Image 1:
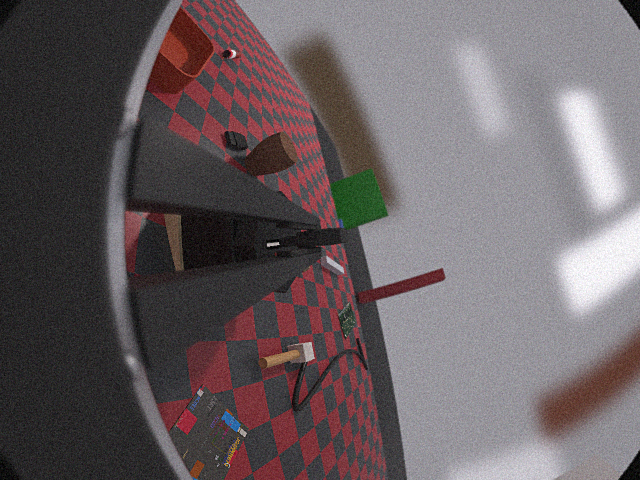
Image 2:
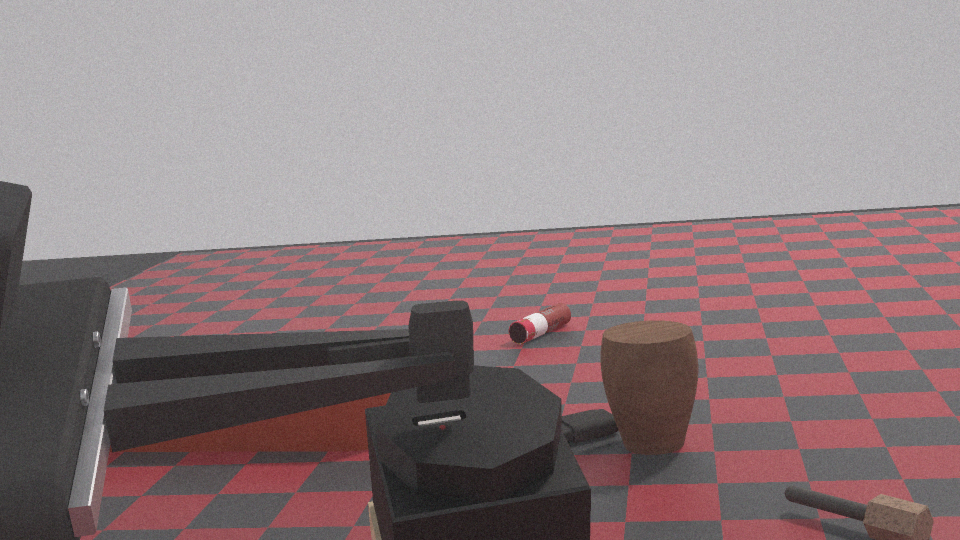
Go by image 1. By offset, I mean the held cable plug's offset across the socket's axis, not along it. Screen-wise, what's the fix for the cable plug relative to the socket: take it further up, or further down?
Take it further down on the screen.
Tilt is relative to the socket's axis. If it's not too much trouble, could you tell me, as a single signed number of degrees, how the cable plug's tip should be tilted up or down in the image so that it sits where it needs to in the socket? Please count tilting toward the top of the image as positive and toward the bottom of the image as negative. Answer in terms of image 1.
+5°
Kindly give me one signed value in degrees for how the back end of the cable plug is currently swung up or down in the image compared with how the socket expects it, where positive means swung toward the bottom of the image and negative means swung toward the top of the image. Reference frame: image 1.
-5°
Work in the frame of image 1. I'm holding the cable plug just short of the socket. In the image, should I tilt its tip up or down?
Up
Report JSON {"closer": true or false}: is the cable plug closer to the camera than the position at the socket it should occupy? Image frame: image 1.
{"closer": false}
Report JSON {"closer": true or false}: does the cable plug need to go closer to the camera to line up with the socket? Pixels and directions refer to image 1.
{"closer": true}
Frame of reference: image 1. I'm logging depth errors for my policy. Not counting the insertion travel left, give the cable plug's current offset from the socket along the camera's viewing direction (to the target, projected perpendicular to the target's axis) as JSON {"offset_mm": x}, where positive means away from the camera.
{"offset_mm": 2}
